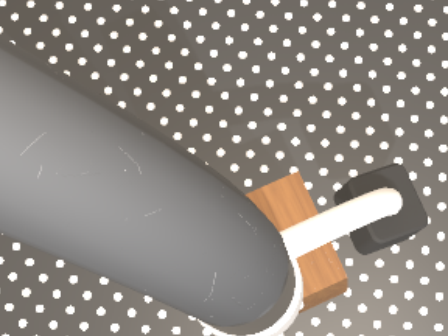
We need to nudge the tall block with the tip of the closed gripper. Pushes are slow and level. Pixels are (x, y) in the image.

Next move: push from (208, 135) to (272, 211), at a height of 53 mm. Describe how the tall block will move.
It slides along with almost no turn.
